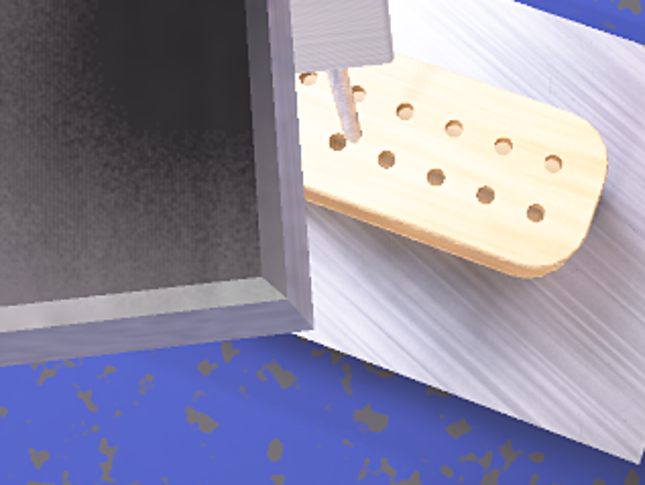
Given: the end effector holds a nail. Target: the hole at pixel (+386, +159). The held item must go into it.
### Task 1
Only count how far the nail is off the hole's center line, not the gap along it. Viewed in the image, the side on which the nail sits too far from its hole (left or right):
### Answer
Left

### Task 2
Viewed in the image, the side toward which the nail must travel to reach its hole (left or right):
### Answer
Right

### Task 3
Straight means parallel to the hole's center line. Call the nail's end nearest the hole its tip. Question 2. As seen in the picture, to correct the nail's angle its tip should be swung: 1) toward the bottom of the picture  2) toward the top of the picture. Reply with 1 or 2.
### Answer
2

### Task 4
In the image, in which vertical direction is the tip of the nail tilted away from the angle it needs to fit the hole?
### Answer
Down

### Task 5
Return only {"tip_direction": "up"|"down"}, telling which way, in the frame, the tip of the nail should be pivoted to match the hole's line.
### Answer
{"tip_direction": "up"}
